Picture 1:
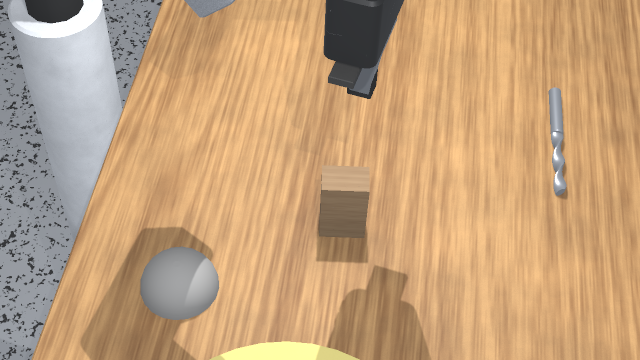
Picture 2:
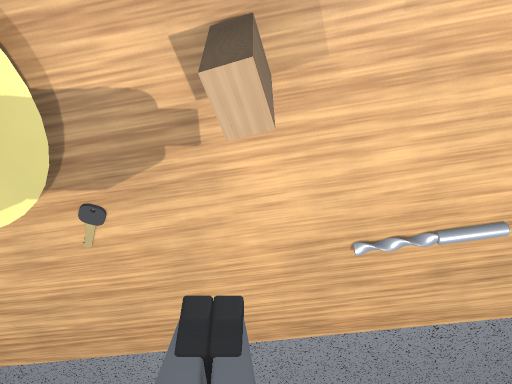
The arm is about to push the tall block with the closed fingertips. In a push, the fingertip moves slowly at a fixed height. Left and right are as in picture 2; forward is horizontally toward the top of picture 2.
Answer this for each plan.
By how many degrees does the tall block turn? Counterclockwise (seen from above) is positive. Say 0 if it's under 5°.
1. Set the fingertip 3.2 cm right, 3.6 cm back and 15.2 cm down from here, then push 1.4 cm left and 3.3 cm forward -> 12
